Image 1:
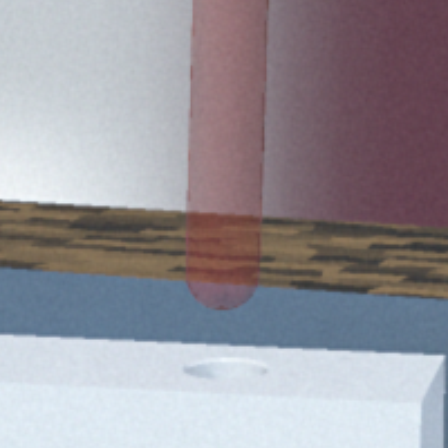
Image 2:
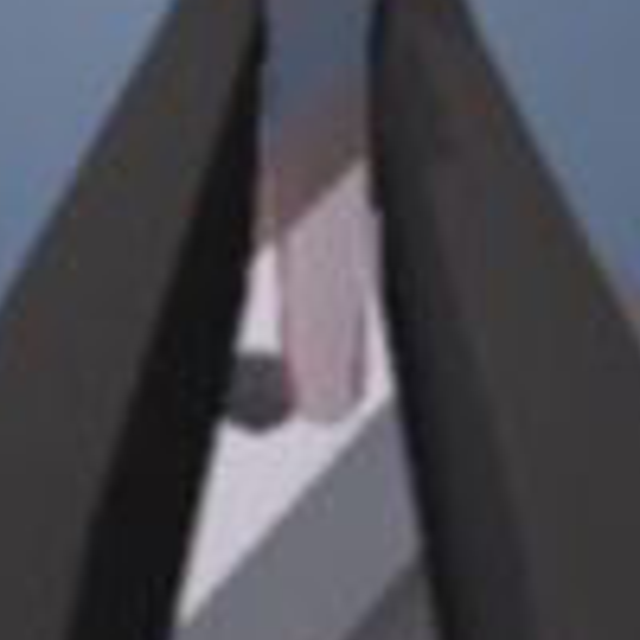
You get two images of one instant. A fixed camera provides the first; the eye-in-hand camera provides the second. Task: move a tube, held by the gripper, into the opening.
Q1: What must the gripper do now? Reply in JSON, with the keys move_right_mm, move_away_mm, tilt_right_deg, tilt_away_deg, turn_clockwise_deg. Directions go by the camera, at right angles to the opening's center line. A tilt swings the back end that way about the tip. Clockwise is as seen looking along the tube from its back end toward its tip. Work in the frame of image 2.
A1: {"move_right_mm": -7.1, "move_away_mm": 3.4, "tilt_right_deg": 1, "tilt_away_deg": 1, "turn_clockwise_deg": 0}
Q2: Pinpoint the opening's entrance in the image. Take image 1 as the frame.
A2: (226, 368)
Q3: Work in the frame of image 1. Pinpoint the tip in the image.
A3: (221, 308)
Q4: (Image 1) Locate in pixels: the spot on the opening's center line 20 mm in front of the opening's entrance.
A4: (227, 197)
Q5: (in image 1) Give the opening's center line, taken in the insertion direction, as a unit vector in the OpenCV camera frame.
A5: [-0.02, 0.99, 0.12]
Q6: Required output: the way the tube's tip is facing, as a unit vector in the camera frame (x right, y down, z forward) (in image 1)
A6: [-0.04, 0.99, 0.13]
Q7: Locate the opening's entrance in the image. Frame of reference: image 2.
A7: (259, 390)
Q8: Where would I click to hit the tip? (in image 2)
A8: (324, 398)
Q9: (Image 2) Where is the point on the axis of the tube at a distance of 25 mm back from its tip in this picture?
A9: (323, 289)
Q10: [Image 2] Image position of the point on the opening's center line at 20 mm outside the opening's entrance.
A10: (256, 304)
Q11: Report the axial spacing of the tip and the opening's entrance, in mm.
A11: 5.3
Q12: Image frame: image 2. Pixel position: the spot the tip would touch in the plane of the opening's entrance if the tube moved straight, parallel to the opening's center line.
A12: (323, 419)
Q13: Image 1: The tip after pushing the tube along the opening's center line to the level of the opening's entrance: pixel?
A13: (221, 352)
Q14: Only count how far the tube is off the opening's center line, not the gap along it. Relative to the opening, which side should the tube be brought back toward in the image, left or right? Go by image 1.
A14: Right
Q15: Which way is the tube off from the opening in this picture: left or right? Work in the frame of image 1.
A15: left
